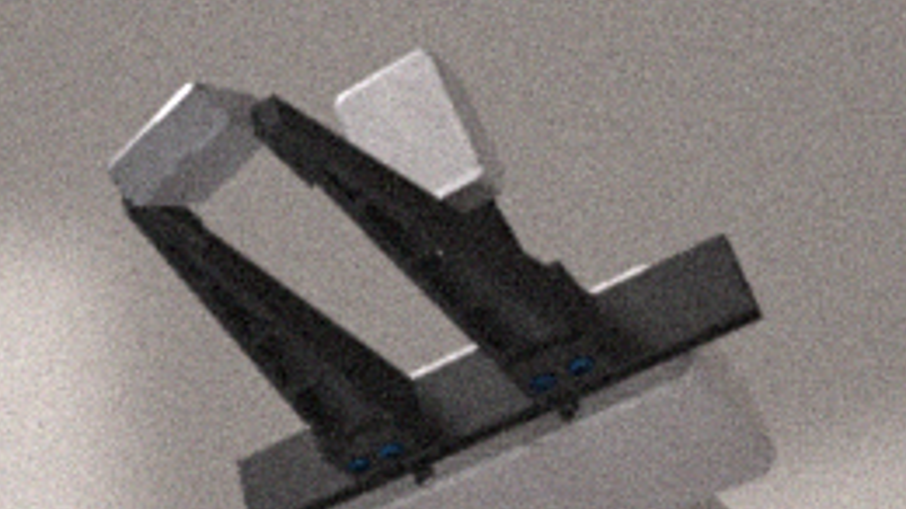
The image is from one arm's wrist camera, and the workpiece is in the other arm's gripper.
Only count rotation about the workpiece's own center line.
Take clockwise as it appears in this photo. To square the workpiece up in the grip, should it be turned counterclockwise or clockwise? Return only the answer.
clockwise
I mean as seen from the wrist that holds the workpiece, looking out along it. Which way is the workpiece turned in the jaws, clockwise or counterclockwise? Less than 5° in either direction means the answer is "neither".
clockwise
